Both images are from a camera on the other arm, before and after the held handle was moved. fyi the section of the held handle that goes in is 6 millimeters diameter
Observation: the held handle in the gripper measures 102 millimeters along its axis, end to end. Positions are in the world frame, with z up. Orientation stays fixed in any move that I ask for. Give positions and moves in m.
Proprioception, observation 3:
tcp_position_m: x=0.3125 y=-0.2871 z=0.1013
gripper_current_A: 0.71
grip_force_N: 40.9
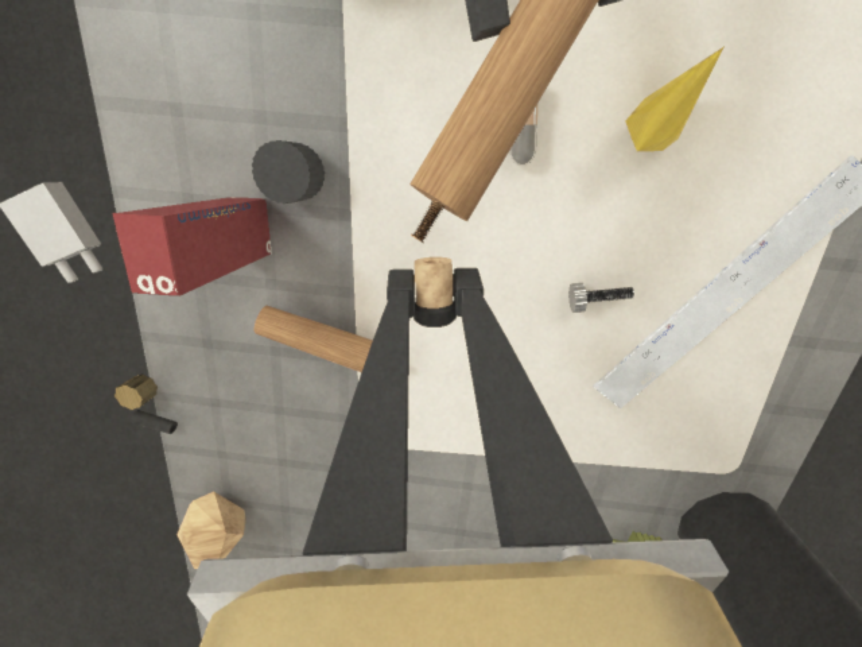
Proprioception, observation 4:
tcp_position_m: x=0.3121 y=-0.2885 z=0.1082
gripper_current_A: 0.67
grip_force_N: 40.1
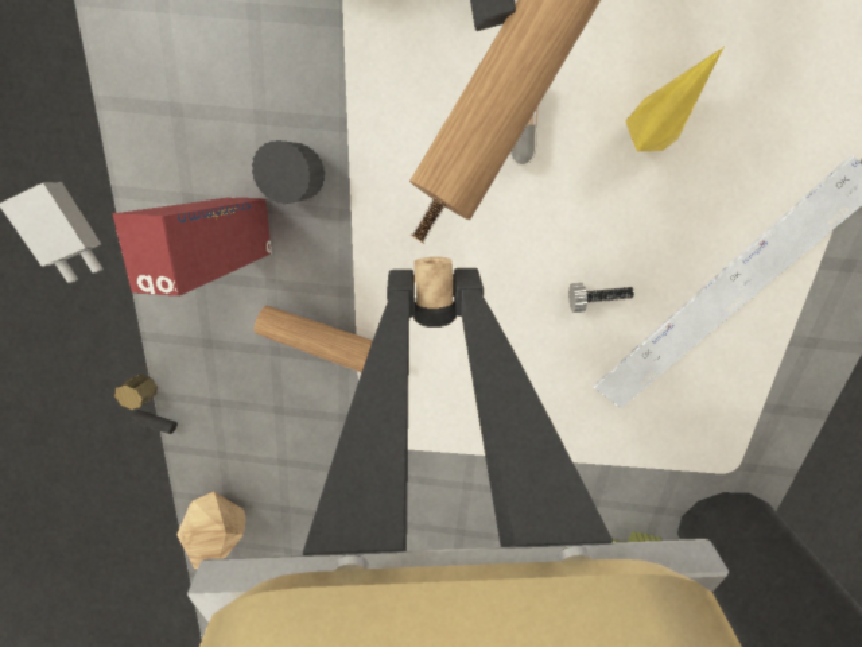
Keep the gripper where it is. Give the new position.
x=0.3121 y=-0.2885 z=0.1082
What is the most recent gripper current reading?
0.67 A
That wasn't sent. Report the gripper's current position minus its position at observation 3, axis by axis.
x=-0.0004 y=-0.0014 z=0.0069
